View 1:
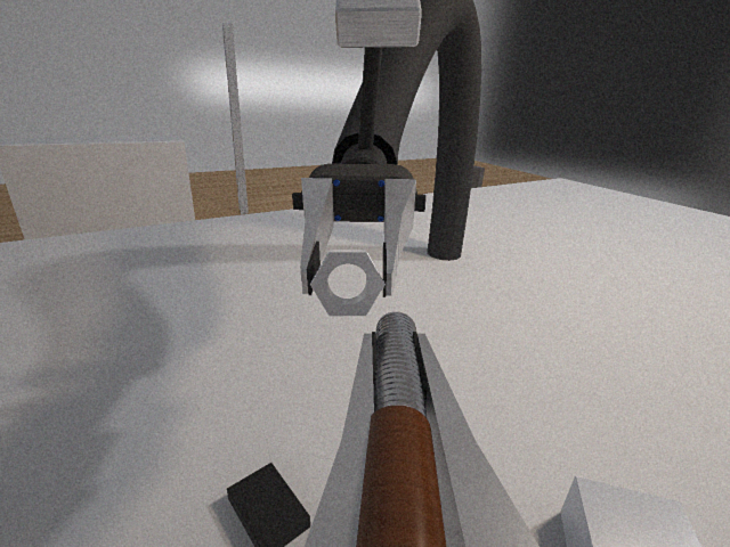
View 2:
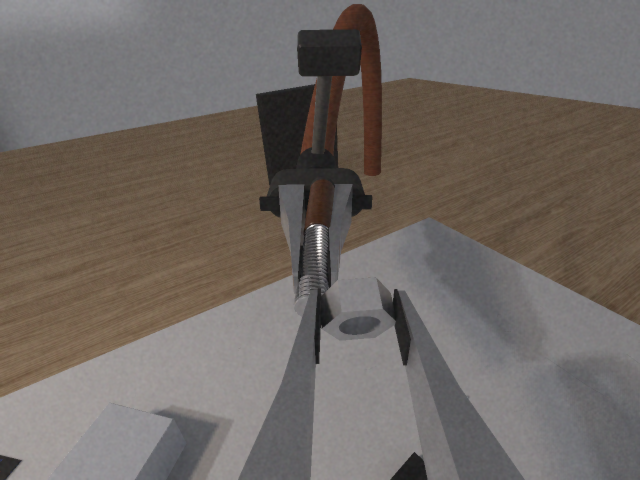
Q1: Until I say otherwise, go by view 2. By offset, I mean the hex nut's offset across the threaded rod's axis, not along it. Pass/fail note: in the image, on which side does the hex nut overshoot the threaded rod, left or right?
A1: Right
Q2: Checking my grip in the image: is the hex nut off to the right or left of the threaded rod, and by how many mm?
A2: Right, 24 mm
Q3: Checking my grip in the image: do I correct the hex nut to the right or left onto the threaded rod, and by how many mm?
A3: Left, 24 mm
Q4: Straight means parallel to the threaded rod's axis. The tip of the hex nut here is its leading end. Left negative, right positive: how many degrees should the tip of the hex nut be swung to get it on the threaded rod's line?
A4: 8°
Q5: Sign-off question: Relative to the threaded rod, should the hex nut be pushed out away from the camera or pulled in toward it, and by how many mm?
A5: Out away from the camera, 20 mm
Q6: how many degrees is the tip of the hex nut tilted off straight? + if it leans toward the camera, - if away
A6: +13°
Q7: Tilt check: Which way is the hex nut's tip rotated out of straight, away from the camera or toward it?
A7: The tip is rotated 13° toward the camera.
